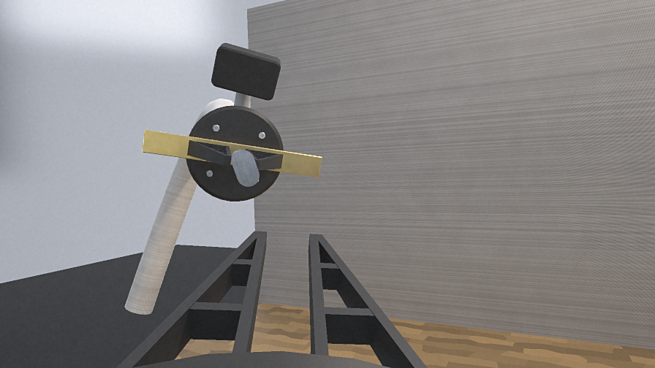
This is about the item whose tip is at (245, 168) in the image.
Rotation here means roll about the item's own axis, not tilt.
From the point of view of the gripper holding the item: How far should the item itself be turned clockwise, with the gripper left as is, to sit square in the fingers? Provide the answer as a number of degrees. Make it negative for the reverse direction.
-27
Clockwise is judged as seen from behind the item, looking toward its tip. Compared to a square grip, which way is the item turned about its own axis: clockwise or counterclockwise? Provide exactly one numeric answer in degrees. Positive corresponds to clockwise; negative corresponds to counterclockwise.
27
